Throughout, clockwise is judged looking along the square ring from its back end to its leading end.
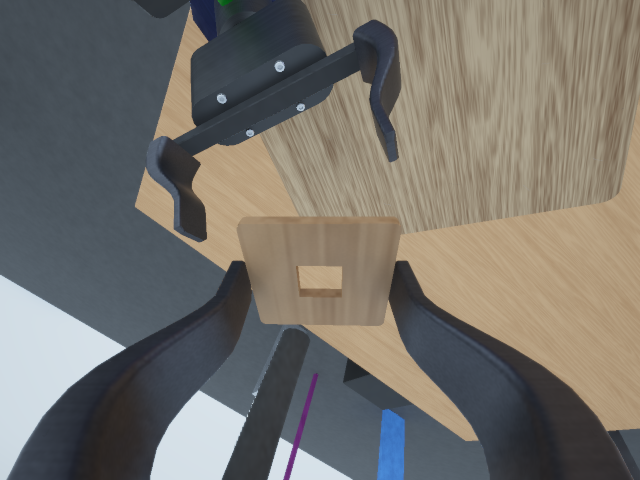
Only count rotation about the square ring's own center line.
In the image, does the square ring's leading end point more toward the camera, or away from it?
away
